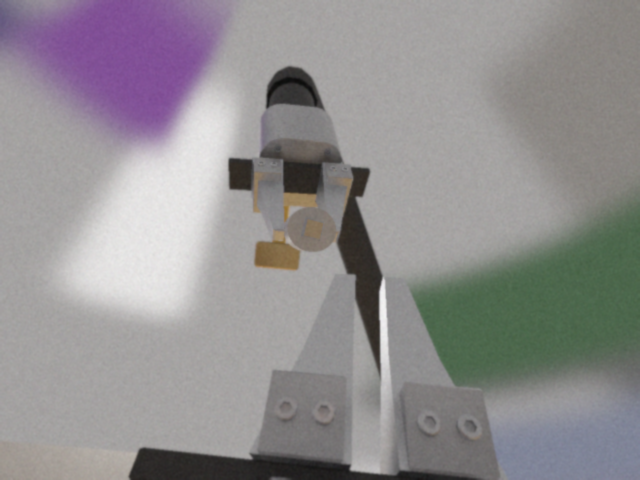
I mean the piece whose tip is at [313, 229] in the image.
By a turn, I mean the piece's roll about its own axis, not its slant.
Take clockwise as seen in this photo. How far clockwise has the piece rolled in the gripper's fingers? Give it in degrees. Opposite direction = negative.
+12

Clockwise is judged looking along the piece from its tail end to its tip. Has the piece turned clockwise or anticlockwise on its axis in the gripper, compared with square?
anticlockwise
